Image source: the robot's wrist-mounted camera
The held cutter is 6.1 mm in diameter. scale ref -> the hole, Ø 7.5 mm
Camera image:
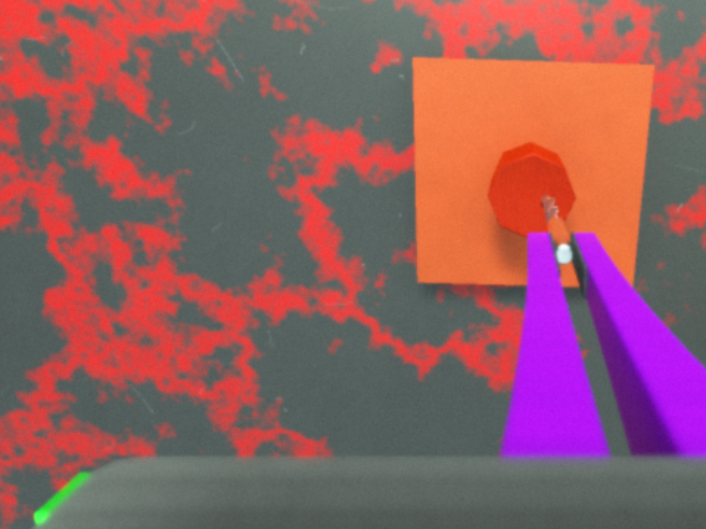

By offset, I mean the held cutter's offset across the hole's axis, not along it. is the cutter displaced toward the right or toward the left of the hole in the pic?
toward the left
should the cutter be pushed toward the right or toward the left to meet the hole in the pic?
toward the right
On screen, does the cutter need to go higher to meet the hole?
No
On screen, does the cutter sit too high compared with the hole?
Yes
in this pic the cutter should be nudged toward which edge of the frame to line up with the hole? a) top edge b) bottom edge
b
